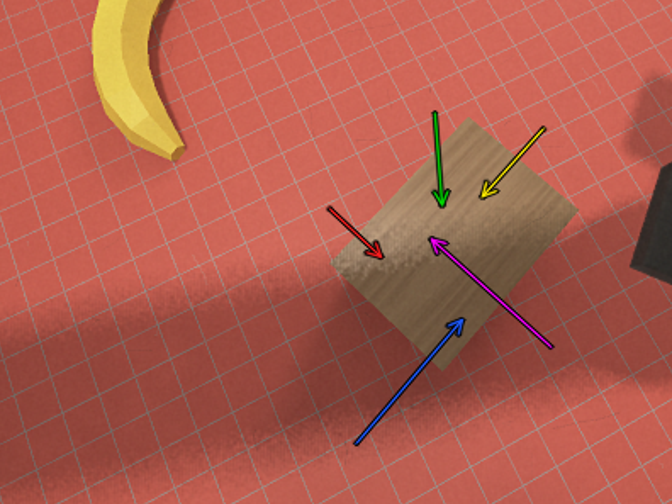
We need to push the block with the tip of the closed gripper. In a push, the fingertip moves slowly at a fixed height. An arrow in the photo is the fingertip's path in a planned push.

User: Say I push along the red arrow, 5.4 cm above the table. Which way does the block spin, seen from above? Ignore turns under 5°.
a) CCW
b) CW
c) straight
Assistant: a
